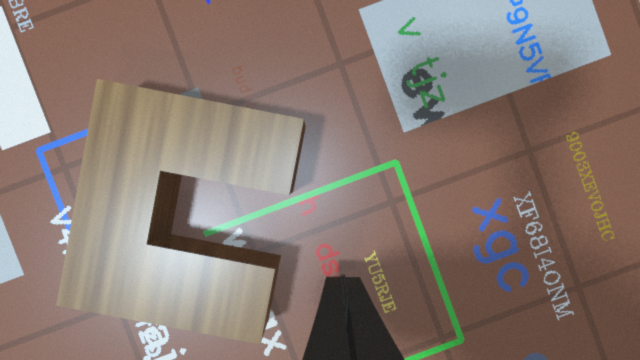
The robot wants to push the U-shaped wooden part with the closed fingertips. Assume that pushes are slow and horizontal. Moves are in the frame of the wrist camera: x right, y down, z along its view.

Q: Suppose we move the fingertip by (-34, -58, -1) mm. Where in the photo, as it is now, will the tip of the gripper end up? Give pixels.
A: (250, 131)

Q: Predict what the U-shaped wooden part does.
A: It slides, and turns counterclockwise by about 30° (seen from above).

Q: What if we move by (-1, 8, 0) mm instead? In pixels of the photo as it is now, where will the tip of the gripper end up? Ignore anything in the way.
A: (339, 310)

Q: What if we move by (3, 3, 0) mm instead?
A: (350, 296)

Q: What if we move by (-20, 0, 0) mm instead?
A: (289, 288)
